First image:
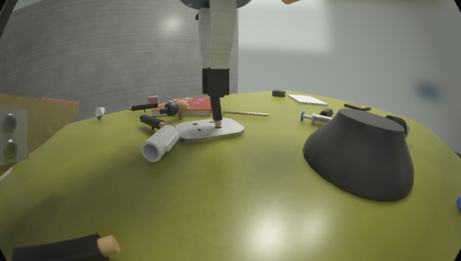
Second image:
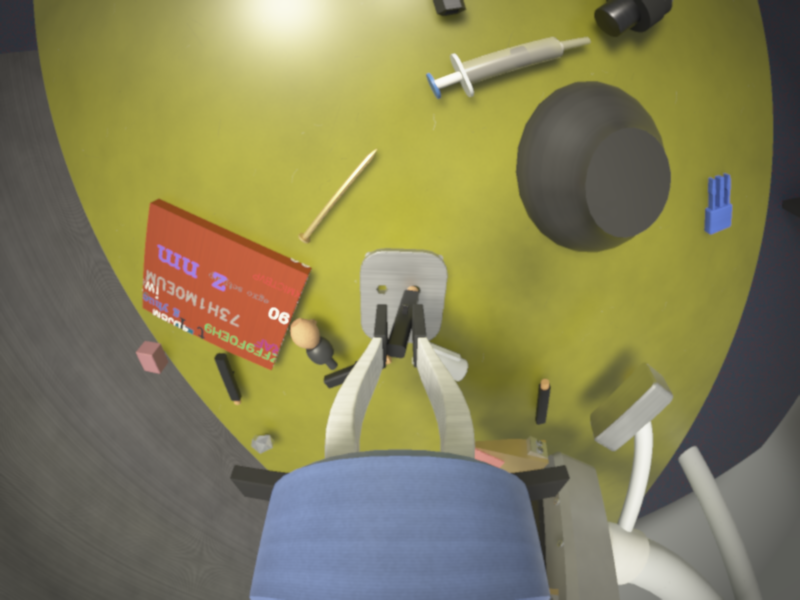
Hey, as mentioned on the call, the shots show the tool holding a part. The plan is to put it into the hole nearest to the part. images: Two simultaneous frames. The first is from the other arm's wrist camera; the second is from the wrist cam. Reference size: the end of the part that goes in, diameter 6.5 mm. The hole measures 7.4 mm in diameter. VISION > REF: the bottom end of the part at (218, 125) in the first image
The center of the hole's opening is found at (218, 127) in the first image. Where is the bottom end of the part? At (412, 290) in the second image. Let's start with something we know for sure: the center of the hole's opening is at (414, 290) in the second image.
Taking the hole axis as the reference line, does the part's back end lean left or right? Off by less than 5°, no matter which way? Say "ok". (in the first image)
left
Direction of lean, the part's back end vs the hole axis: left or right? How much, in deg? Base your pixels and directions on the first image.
left, 7°
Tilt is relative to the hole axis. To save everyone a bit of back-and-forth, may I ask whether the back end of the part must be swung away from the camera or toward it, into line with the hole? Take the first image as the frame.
Toward
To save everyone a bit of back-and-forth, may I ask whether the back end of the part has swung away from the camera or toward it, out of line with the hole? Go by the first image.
Away
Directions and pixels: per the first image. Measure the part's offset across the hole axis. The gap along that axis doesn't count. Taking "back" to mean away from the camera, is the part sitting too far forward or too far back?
too far back
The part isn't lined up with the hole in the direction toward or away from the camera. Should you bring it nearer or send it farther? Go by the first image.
Nearer
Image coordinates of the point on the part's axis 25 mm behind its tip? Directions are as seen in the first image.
(215, 99)
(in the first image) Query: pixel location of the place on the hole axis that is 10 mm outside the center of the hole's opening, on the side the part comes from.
(218, 117)
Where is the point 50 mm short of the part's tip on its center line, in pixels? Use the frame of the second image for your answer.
(396, 348)
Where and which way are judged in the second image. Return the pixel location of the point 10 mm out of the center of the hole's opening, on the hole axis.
(415, 299)
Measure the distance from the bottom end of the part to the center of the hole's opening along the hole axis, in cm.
0.13 cm
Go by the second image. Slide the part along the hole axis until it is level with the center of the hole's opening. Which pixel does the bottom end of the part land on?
(412, 289)
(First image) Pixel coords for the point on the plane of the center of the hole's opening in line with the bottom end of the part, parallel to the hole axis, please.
(218, 126)
